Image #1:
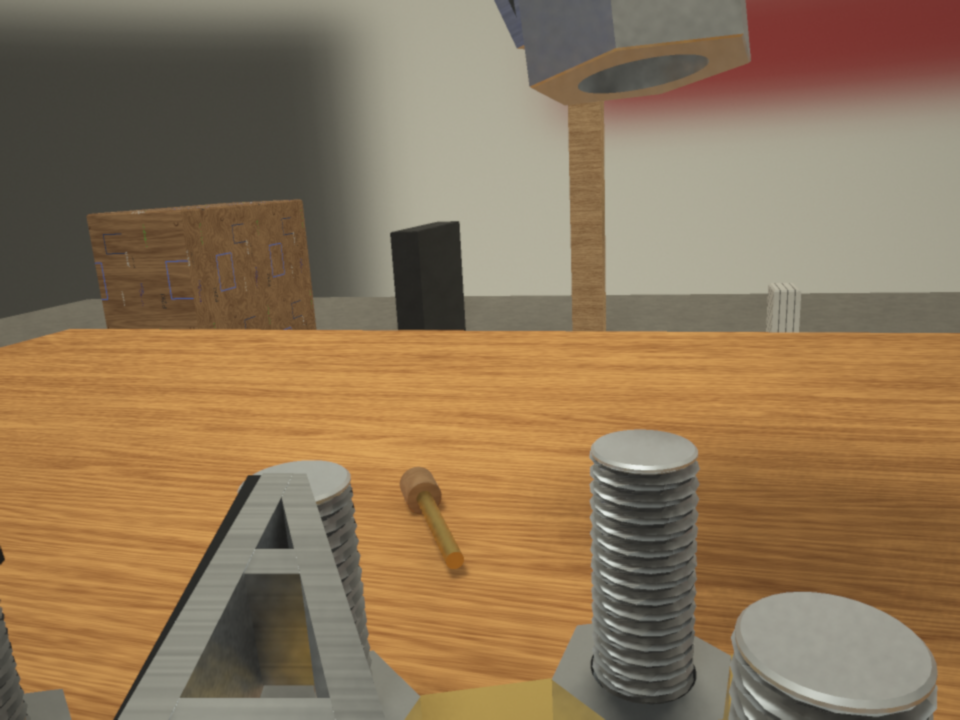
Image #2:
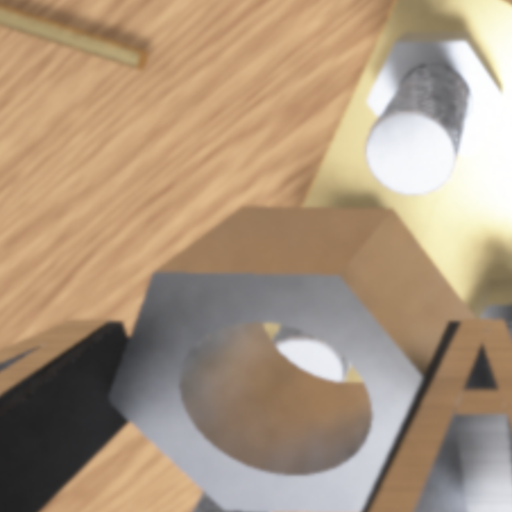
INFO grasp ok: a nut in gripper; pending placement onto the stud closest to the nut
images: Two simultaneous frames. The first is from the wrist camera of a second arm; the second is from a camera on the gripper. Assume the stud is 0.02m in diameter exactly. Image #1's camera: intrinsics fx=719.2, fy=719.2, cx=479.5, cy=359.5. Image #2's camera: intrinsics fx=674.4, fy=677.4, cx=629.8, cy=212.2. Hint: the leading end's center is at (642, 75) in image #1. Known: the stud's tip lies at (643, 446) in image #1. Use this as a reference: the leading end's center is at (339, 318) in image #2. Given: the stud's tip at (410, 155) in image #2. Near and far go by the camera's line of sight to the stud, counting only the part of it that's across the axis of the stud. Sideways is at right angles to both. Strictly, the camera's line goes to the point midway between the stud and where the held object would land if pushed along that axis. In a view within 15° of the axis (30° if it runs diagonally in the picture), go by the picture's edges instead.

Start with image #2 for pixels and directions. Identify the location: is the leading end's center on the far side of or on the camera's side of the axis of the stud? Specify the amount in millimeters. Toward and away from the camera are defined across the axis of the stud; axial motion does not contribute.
1 mm to the far side
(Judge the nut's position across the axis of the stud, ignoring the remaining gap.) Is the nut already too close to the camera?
No
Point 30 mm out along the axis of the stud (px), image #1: (644, 283)
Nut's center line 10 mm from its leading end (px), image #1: (635, 10)
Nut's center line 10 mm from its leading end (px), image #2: (305, 364)
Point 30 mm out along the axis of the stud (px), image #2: (385, 210)
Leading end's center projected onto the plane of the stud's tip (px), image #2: (411, 158)
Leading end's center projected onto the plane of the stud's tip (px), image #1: (640, 447)
